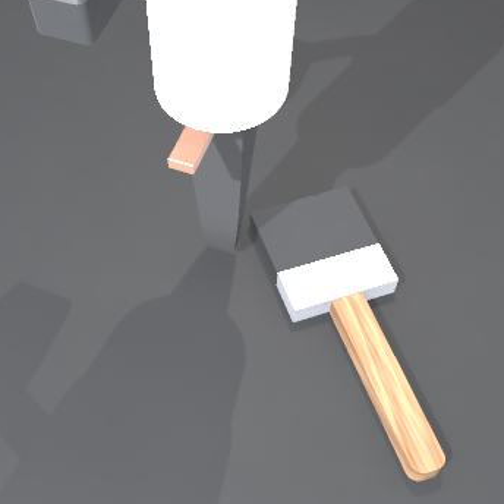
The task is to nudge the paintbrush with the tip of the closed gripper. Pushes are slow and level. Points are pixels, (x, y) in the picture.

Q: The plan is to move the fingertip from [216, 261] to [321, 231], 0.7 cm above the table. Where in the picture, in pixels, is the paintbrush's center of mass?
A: [342, 294]

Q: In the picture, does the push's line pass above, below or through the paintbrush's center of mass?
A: Above it

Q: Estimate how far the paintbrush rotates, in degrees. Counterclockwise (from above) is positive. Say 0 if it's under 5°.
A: -22
